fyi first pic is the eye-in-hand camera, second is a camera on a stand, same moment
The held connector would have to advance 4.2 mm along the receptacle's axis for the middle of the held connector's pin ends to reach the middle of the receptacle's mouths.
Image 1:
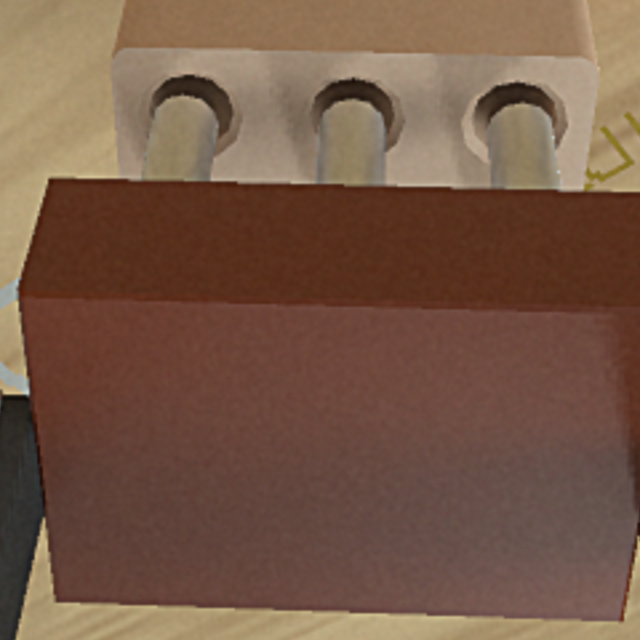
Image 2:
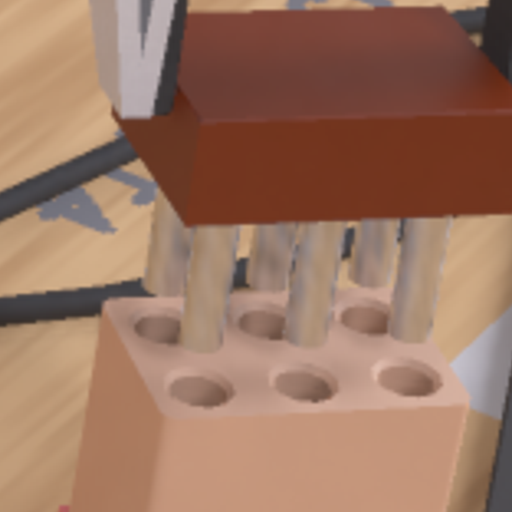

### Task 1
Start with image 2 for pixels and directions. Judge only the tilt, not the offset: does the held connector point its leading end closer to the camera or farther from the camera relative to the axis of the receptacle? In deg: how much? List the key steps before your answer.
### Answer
If it were straight, the held connector would be seen about 59° from end-on
It's seen about 61° from end-on
Its rear end leans 61 - 59 = 2° farther from the camera, so its leading end points closer to the camera
So: closer, 2 degrees
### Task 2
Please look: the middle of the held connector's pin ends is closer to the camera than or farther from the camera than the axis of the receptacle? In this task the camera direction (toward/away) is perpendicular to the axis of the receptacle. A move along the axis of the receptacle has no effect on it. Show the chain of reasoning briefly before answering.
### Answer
Image 2: leading end at (285, 309), receptacle at (284, 350)
Image 1: leading end at (349, 200), receptacle at (349, 187)
Let g be the gap along the axis, d the offset away from image 2's camera, and s the offset to the right in image 2
s ≈ -0.7 mm
In image 2 it looks 4.4 mm out along the axis: 0.85 g + 0.53 d = 4.4
In image 1 it looks 0.9 mm out along the axis: 0.57 g - 0.74 d + 0.35 s = 0.9
Solving: g = 4.1 mm, d = 1.6 mm
So: farther
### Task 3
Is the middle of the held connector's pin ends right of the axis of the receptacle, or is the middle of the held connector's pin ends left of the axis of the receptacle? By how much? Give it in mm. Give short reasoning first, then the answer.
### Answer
Leading end at (285, 309), receptacle at (284, 350)
Gap along the axis ≈ 4.2 mm
Pushed straight in, it lands at (279, 341)
Its miss has a component of 6.9 px left
Scale that way ≈ 9.24 px/mm
Offset = 6.9 / 9.24 = 0.7 mm
So: left, 0.7 mm
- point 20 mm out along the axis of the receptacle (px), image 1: (344, 357)
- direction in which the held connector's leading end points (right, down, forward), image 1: [0.05, -0.64, 0.77]
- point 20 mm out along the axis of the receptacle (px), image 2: (314, 194)
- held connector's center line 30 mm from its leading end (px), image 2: (326, 63)
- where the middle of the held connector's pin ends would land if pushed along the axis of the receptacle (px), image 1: (350, 168)
